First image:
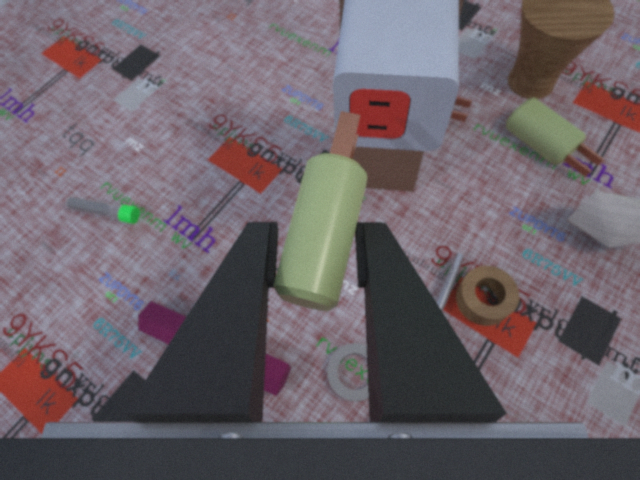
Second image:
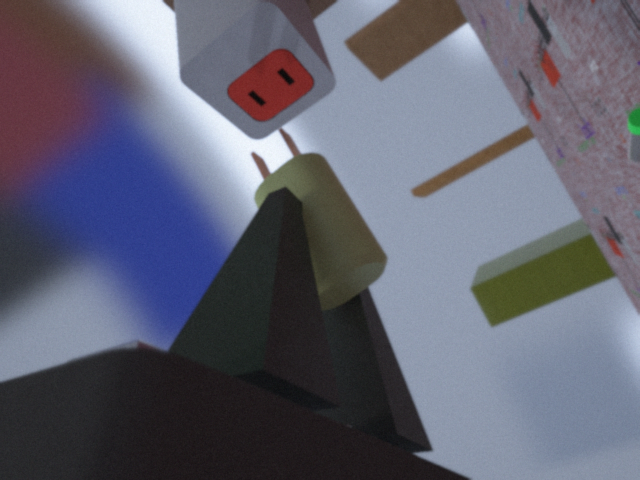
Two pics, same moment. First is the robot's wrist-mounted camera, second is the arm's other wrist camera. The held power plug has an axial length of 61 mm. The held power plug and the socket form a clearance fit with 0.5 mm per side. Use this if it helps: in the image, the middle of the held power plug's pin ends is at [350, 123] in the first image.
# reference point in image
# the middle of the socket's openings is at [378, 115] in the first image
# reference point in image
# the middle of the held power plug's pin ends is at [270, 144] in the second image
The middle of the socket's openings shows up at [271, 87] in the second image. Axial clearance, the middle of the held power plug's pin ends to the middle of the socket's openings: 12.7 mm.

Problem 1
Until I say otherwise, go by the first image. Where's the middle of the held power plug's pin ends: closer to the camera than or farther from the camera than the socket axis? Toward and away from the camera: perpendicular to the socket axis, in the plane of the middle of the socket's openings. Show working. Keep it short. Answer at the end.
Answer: The first image: tip at [350, 123], socket at [378, 115]
The second image: tip at [270, 144], socket at [271, 87]
Let g be the gap along the axis, d the offset away from the first image's camera, and s the offset to the right in the first image
s ≈ -9.4 mm
In the first image it looks 2.9 mm out along the axis: 0.76 g + 0.65 d + 0.02 s = 2.9
In the second image it looks -5.1 mm across the axis (right is positive): 0.9 d - 0.43 s = -5.1
Solving: g = 12.8 mm, d = -10.2 mm
Answer: Closer

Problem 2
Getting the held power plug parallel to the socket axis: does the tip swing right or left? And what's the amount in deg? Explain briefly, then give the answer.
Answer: Tip at [350, 123]
50 mm back along its center line: [313, 267]
If it were straight, that would be at [333, 262]
The difference has a component of 21.2 px left
At about 3.38 px/mm, that's 21.2 / 3.38 = 6.3 mm
Its back end leans asin(6.3 / 50) = 7° that way, so its tip points right
Answer: Left, 7 degrees

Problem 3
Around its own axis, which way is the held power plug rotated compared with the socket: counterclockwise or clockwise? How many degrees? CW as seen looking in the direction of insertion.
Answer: Clockwise, 3 degrees

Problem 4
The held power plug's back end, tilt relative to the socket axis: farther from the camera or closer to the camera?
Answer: Farther

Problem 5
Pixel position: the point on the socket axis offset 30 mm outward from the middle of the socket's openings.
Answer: [372, 186]

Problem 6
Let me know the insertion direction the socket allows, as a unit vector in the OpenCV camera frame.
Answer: [0.12, -0.90, 0.42]

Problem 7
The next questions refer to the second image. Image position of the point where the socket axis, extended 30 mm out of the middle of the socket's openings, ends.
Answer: [286, 149]

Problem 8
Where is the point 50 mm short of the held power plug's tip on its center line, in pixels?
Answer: [332, 256]

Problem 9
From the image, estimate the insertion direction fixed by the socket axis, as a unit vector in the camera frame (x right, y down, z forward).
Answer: [-0.21, -0.81, 0.55]

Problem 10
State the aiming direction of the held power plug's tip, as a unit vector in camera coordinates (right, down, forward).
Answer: [-0.42, -0.76, 0.50]

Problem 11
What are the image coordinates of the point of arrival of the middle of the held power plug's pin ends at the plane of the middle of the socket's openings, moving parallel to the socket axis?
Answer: [264, 119]

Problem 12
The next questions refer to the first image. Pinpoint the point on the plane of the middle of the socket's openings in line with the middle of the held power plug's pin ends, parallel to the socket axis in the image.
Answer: [353, 94]

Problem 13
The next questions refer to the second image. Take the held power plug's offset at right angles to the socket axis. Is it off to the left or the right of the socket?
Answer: left

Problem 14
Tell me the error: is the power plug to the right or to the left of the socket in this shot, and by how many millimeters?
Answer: To the left, 4.8 millimeters

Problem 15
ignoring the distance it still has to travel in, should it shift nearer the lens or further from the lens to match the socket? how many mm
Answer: nearer the lens, 12.9 mm
